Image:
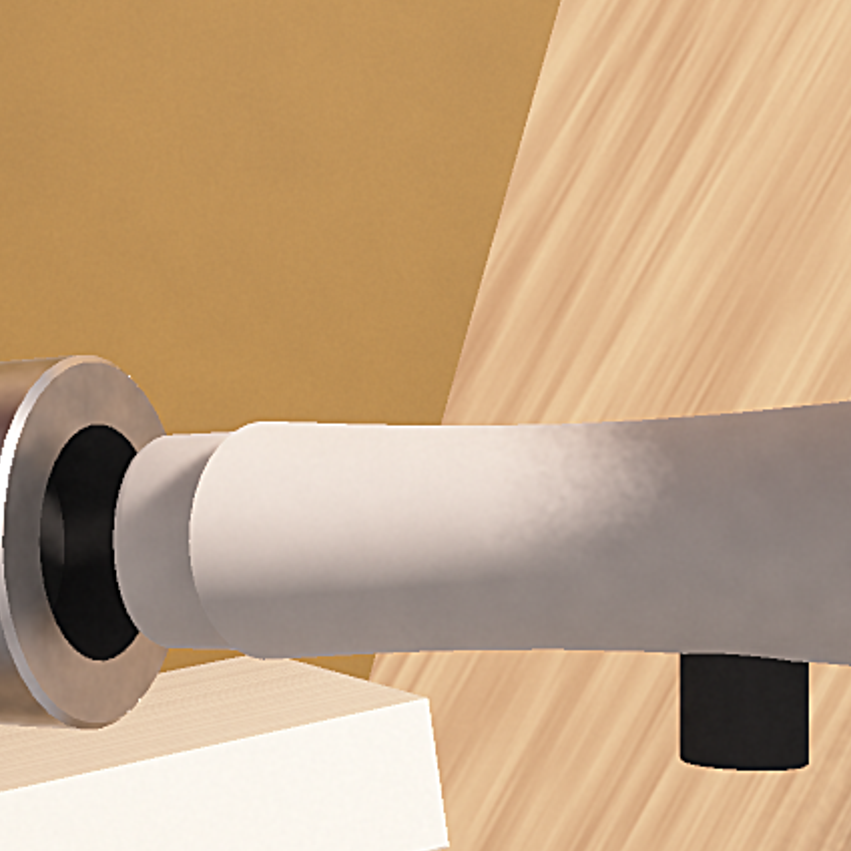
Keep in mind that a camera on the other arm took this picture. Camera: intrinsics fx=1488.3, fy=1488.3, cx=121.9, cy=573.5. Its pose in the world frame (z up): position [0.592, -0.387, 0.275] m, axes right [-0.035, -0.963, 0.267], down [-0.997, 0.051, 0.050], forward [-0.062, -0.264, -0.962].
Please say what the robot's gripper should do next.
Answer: It's lined up and straight, so push it straight in.
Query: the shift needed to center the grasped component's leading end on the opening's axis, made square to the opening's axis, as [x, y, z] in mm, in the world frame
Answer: [0.0, 0.0, 0.0]
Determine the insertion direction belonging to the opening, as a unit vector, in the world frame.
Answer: [0.00, 0.71, -0.71]
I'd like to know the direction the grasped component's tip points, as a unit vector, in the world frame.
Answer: [0.00, 0.71, -0.71]
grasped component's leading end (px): (163, 541)
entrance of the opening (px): (103, 542)
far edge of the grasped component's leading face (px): (208, 541)
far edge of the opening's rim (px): (159, 541)
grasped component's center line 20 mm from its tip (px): (536, 537)
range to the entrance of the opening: 8.2 cm
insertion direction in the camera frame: [-0.87, 0.00, 0.49]
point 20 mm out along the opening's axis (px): (458, 538)
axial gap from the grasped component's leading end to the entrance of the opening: 3.8 mm
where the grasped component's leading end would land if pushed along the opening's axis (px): (103, 542)
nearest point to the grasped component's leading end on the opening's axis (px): (163, 541)
